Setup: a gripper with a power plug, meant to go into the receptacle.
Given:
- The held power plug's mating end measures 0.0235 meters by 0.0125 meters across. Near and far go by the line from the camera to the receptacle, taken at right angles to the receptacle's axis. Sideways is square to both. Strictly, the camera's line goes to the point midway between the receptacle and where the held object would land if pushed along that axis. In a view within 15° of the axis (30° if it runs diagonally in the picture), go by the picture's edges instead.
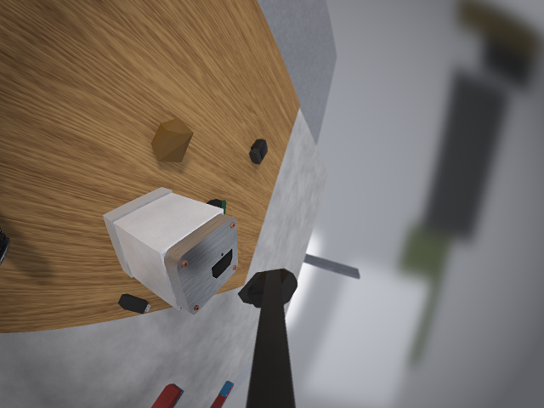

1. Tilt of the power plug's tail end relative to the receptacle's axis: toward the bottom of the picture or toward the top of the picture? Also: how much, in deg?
18.7° up
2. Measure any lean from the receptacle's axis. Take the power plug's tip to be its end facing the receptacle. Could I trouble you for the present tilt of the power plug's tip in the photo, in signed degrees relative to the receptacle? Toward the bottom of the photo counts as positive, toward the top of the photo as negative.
+18.7°
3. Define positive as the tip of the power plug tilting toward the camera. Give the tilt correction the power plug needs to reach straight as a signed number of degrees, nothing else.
30.0
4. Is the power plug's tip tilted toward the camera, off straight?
No.
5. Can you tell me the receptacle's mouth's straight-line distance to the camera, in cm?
15.0 cm
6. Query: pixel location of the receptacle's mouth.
(223, 264)
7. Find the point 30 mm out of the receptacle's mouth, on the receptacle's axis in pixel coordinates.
(262, 281)
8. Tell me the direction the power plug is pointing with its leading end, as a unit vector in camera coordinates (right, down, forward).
[-0.76, 0.28, 0.58]
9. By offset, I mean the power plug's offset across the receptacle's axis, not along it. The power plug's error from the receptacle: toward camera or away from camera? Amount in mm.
Away from camera, 10.8 mm.
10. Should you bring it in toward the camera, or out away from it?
In toward the camera
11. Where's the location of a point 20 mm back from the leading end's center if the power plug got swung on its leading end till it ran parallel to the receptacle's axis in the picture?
(278, 300)
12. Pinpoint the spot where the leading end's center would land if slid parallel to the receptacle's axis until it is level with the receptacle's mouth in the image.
(224, 277)
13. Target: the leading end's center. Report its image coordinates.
(251, 289)
